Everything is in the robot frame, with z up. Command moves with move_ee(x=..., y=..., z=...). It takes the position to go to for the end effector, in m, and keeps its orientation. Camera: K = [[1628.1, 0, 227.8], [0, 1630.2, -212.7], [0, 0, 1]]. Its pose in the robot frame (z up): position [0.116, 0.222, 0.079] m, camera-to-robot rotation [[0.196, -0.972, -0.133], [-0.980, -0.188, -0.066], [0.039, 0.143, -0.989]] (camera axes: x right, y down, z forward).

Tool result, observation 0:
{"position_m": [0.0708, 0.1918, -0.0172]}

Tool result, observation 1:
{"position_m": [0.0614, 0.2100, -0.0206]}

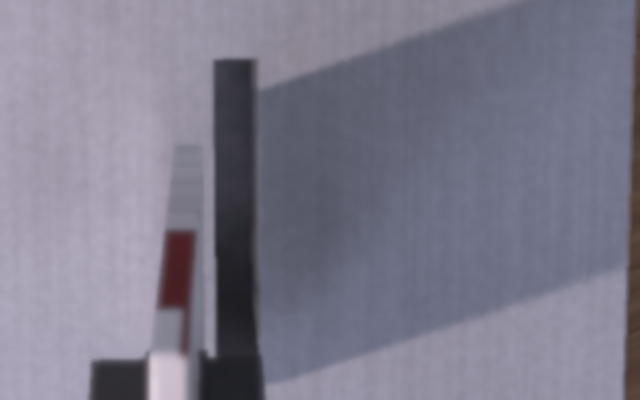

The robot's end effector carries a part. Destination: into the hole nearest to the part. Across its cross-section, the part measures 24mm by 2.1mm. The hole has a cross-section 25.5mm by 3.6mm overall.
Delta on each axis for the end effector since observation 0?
[-0.0094, 0.0182, -0.0034]
